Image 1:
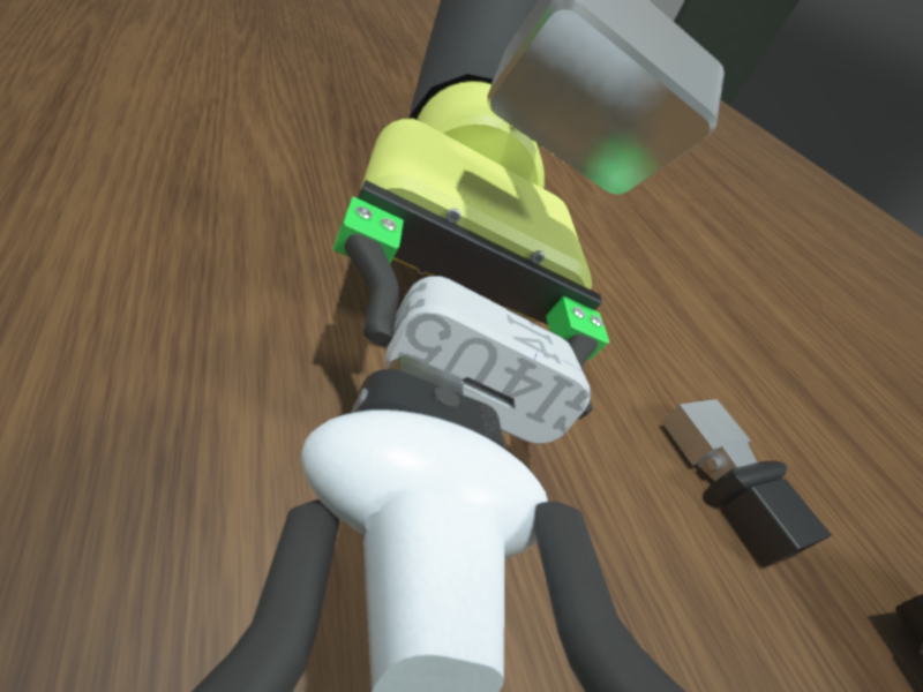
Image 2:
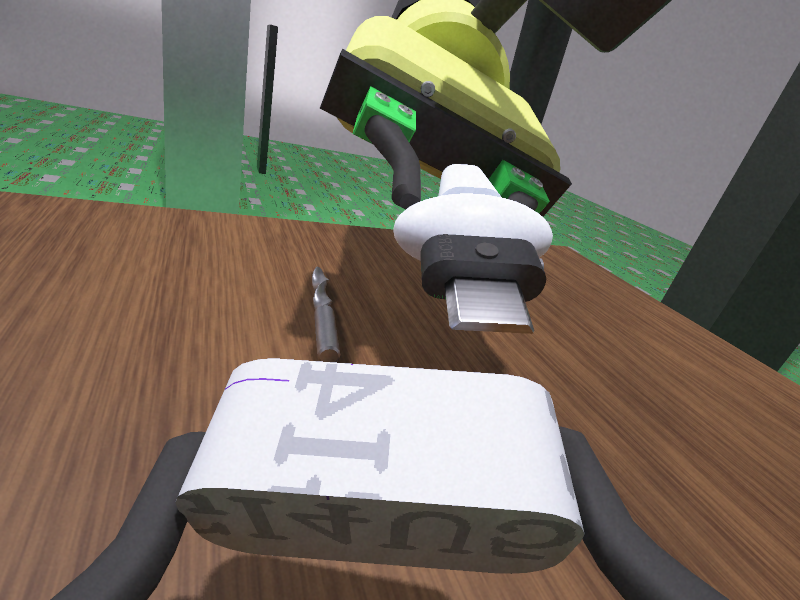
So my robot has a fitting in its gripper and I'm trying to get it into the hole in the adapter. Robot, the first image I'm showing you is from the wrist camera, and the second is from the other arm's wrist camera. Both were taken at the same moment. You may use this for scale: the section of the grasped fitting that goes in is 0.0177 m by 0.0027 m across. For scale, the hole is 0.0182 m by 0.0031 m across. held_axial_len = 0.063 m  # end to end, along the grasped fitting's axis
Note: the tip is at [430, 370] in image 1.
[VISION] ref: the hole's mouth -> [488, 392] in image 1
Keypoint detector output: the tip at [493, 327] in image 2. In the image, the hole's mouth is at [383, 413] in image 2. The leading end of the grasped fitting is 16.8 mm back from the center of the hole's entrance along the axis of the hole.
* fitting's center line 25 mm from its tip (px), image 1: [432, 448]
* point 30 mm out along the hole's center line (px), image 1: [499, 470]
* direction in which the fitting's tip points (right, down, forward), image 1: [-0.07, -0.50, 0.87]
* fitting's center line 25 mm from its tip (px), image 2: [477, 254]
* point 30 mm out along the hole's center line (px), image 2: [394, 303]
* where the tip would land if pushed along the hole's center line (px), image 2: [503, 397]
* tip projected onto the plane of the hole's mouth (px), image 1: [432, 335]
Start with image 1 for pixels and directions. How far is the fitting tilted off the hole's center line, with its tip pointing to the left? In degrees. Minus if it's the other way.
2.5
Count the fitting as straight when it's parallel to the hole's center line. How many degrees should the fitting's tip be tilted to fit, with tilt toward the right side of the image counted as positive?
2.5°
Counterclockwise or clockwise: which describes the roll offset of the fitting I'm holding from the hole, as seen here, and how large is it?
Counterclockwise, 2.1°.
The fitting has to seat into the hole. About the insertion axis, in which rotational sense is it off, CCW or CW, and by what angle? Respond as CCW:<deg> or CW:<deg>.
CCW:2.1
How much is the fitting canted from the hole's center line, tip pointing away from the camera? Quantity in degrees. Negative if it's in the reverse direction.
-2.1
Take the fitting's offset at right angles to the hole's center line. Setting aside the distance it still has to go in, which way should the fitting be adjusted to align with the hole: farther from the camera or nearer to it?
Farther
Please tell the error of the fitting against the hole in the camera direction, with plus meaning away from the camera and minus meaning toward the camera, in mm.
-17.4 mm
